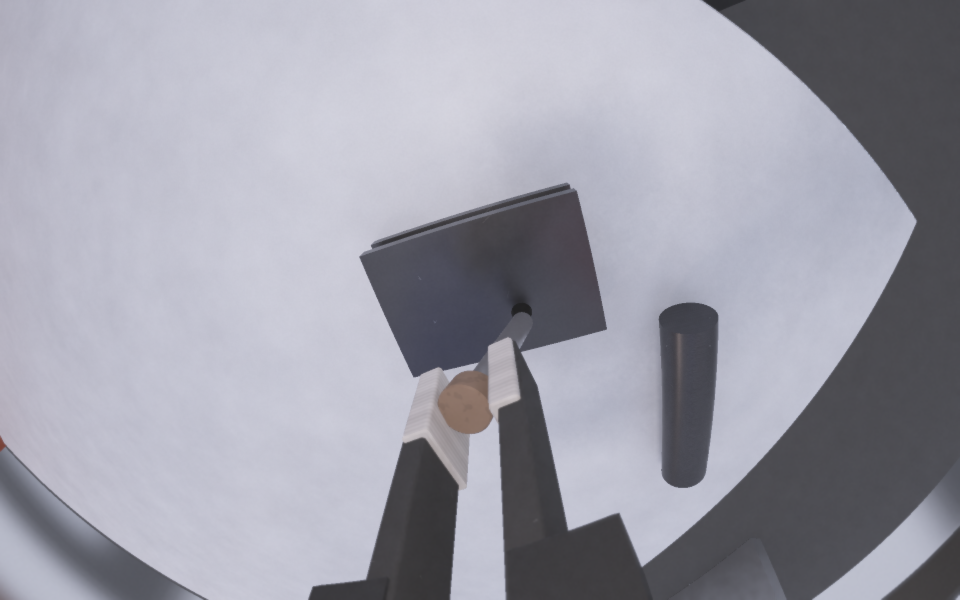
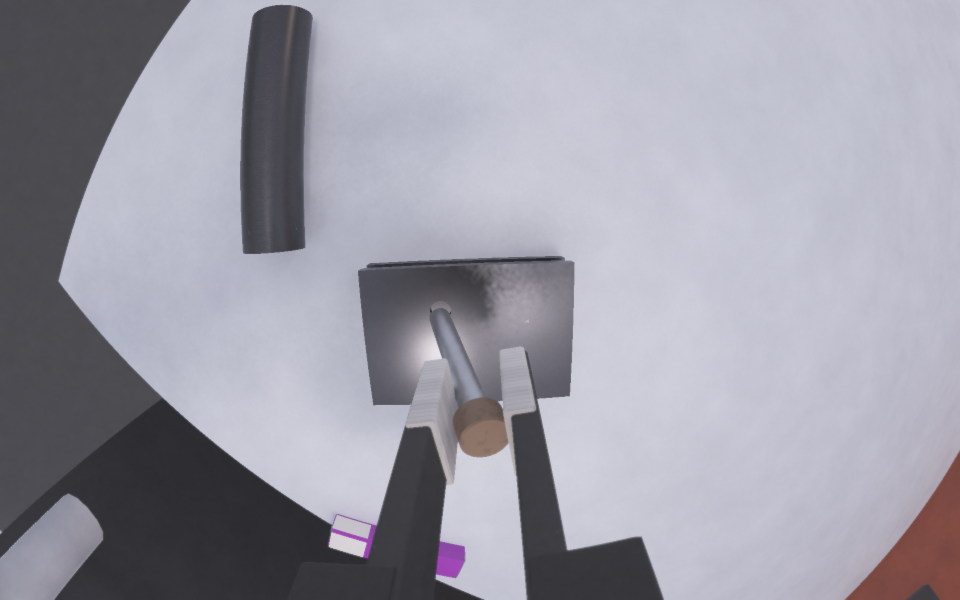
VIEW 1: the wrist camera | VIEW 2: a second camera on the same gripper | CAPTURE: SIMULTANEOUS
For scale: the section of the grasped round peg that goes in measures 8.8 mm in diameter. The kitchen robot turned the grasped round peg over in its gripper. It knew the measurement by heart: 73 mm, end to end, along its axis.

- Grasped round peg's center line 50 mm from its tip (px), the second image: x=467, y=389
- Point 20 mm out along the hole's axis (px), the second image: x=438, y=324
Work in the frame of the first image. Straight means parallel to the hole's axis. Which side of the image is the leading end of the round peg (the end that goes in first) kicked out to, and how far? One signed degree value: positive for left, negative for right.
-14°
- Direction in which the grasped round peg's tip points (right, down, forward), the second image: [-0.26, -0.42, 0.87]
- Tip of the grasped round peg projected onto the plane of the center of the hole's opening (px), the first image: x=521, y=312
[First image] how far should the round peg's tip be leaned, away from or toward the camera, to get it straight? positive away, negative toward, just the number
-10°
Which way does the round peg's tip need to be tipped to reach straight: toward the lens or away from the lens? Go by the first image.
Toward the lens, by 10°.
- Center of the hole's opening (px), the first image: x=521, y=312
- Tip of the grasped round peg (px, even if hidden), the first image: x=522, y=321
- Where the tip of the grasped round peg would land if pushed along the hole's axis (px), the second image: x=440, y=311
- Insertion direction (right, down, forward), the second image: [-0.05, -0.23, 0.97]
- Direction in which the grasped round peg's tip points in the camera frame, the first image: [0.30, -0.27, 0.91]
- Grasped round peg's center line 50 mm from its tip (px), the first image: x=488, y=373
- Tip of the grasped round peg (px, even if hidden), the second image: x=439, y=316
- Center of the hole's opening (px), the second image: x=440, y=311
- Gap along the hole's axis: 0.92 cm
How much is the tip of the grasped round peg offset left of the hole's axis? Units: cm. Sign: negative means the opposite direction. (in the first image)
0.00
